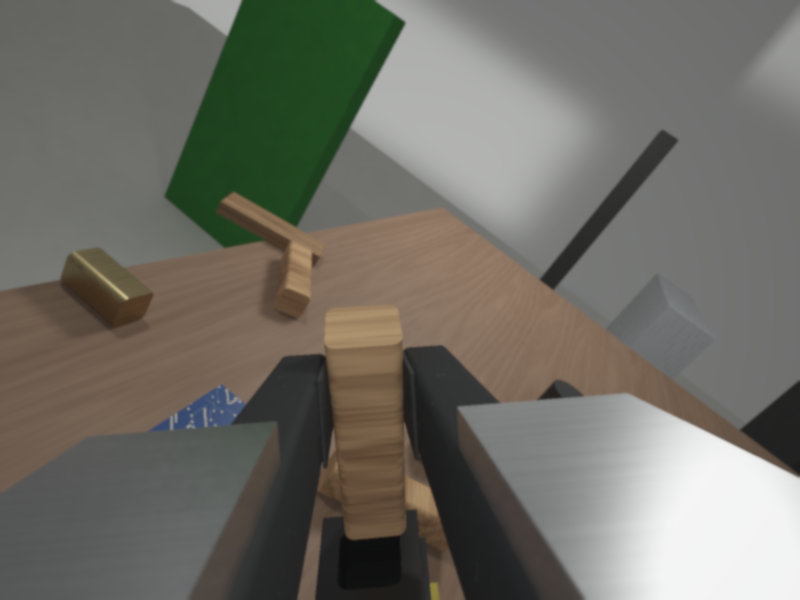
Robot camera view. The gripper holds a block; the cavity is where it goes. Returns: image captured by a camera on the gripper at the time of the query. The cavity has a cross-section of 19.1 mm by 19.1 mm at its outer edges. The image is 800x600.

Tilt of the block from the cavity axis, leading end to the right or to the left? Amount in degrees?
Left, 4°
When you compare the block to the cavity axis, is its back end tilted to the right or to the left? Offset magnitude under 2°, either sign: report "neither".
Right
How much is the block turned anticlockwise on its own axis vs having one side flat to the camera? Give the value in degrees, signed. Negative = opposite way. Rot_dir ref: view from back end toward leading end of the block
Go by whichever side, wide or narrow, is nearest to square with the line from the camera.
0
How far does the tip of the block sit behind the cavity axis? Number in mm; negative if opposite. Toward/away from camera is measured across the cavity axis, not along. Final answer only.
7.9
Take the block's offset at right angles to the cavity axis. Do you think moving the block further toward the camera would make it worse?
No
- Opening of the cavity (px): (369, 557)
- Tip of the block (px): (374, 511)
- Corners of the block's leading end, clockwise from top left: (344, 489), (400, 484), (407, 534), (344, 540)
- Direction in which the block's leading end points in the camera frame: [0.02, 0.87, 0.50]
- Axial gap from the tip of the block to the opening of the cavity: 10.2 mm
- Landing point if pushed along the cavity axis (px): (377, 532)
